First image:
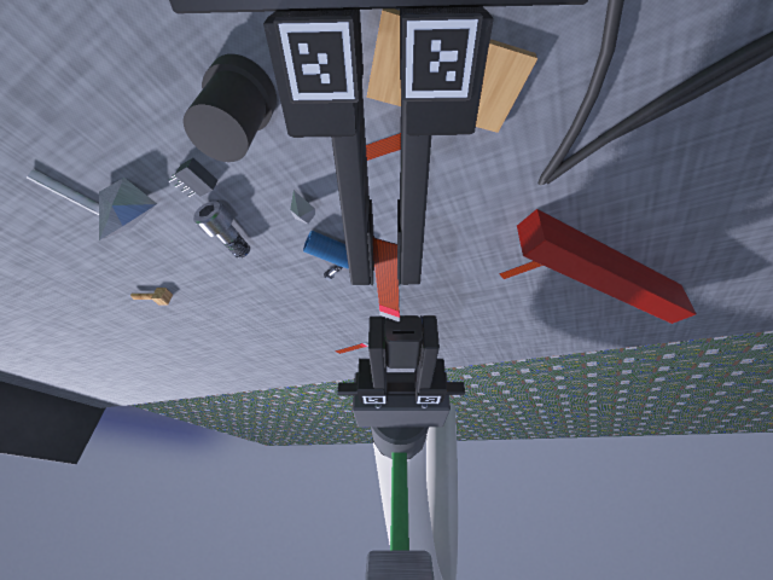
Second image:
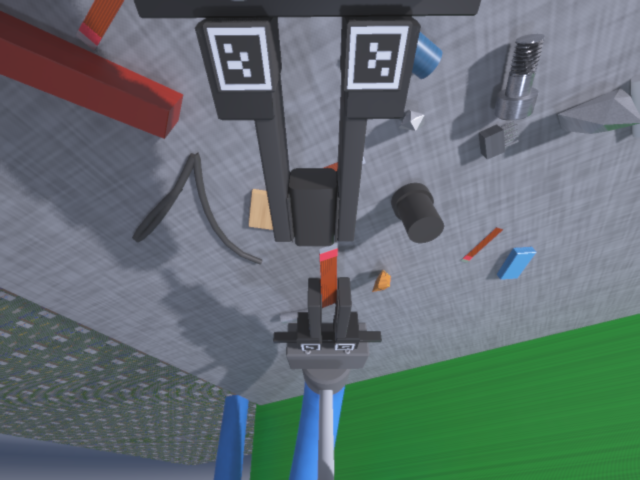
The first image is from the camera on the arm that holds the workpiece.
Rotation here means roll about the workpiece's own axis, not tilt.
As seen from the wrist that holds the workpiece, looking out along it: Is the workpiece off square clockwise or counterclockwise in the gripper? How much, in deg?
23 deg clockwise
